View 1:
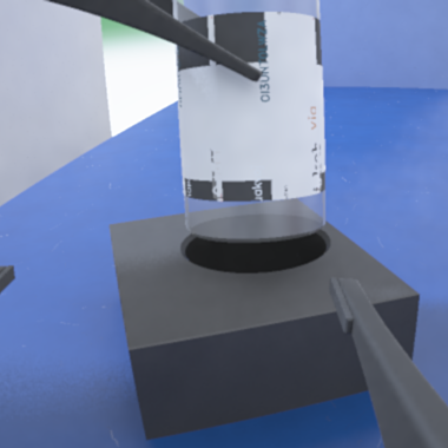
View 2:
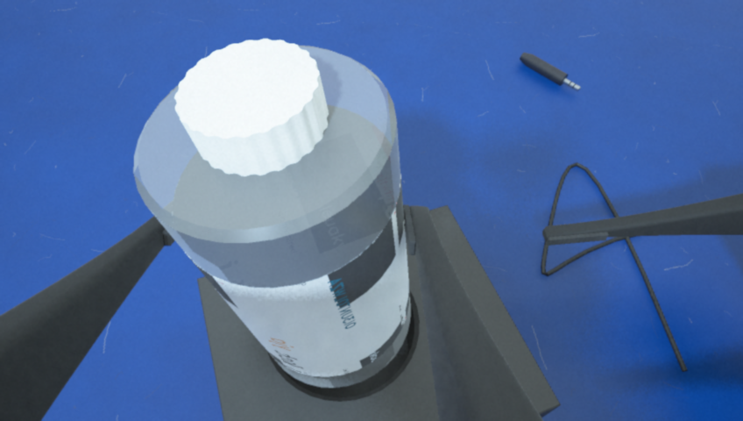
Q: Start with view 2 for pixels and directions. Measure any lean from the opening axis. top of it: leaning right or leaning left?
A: left
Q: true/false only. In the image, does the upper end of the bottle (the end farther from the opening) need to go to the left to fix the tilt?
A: false
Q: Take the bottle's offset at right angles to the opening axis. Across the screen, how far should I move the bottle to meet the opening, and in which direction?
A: 2.0 mm to the right
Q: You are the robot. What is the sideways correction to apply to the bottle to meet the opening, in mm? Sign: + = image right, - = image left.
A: +2.0 mm
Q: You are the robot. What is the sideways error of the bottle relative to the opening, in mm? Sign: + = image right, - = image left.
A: -2.0 mm
